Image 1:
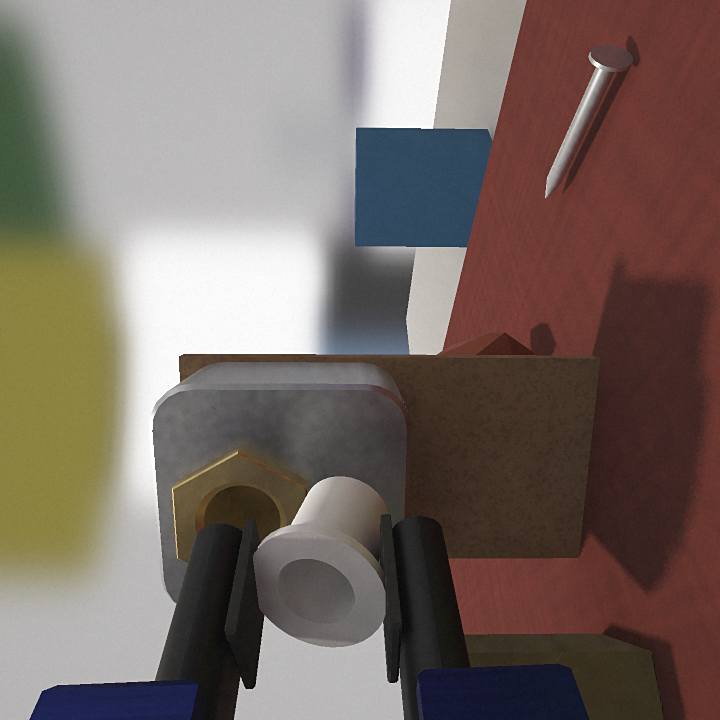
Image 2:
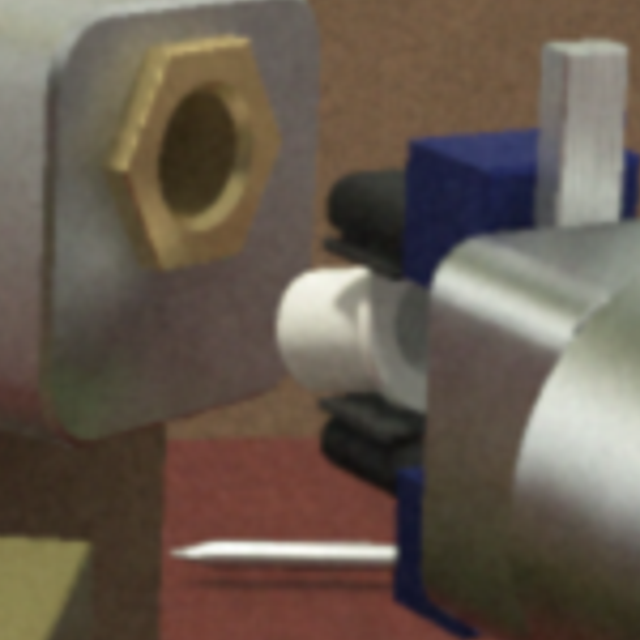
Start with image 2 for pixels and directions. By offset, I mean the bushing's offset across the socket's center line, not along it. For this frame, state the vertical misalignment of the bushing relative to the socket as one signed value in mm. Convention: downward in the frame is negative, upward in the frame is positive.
-21.6 mm
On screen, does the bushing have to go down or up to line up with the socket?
Up
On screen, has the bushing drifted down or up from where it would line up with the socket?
Down
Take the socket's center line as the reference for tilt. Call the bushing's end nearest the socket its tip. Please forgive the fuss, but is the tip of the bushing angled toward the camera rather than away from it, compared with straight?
No
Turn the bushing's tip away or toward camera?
toward
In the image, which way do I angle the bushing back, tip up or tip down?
Tip up
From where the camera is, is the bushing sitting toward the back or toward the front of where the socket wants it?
back
